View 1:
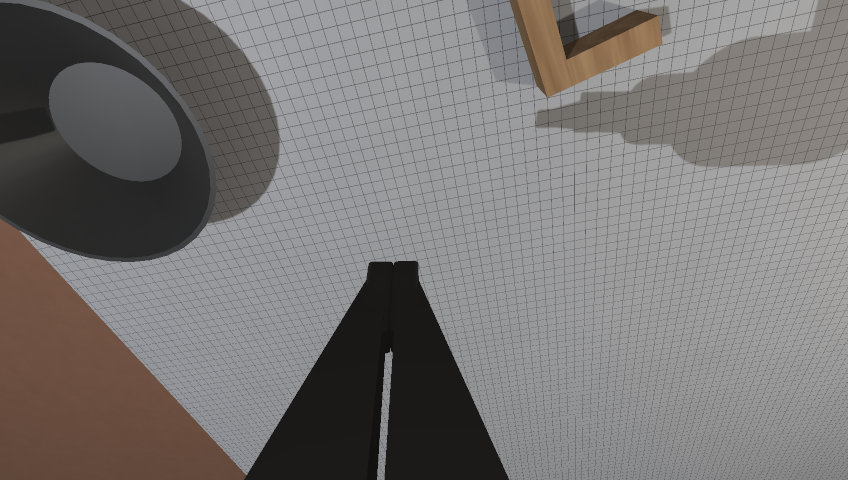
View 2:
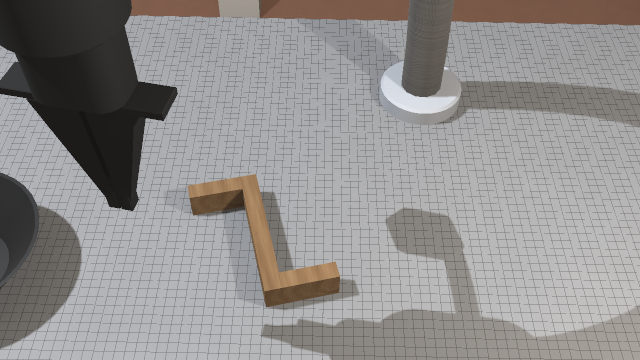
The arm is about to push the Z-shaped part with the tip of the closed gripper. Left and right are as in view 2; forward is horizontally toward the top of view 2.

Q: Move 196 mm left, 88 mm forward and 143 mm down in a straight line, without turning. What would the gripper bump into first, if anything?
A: The bowl
